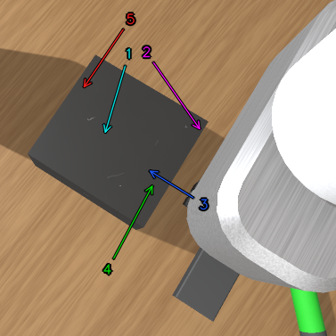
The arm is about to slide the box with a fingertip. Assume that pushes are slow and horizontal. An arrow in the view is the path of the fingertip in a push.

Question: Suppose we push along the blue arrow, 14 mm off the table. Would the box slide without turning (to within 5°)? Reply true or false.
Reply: true
